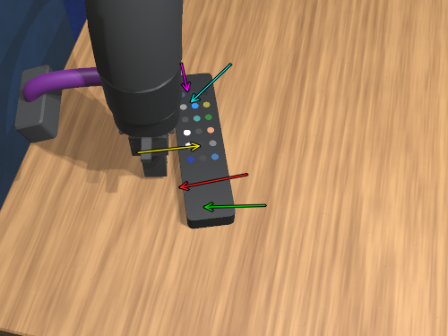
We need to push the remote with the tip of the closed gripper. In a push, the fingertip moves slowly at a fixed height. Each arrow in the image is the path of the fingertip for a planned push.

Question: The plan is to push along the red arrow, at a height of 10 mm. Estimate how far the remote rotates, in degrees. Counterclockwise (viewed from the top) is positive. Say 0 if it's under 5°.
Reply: -34
